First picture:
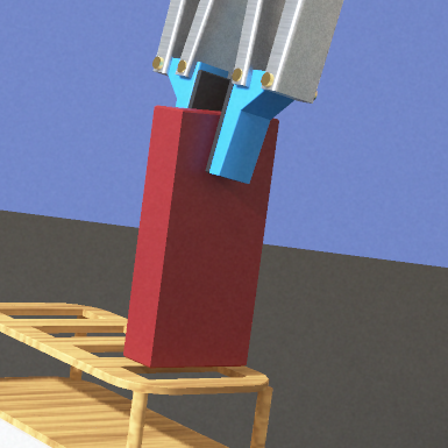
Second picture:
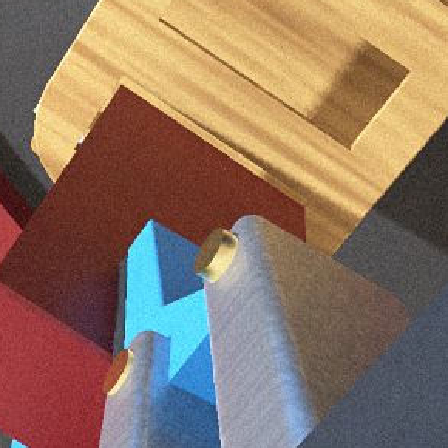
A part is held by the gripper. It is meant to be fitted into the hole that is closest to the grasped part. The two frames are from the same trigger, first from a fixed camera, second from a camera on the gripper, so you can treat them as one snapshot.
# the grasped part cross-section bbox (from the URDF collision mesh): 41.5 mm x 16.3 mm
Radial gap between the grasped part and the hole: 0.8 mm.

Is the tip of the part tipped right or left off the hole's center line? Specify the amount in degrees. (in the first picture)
0 degrees
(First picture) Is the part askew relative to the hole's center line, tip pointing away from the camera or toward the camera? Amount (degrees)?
0 degrees
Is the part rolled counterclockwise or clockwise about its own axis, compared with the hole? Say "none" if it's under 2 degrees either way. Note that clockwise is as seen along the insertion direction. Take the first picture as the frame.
none
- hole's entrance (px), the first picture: x=184, y=371
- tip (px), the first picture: x=185, y=361
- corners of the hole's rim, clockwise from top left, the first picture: x=119, y=366, x=218, y=364, x=249, y=377, x=148, y=379
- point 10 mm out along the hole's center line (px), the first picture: x=188, y=343
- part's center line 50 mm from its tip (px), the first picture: x=203, y=219
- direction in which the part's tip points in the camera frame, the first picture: [-0.12, 0.99, 0.11]
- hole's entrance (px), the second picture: x=190, y=175
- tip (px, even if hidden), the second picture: x=189, y=178
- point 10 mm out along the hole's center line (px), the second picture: x=185, y=192
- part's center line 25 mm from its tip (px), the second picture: x=175, y=227
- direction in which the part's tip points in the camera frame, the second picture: [0.17, -0.37, 0.91]
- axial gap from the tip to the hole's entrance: 3.4 mm
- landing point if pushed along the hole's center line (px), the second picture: x=191, y=172
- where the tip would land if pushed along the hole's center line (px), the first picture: x=183, y=371
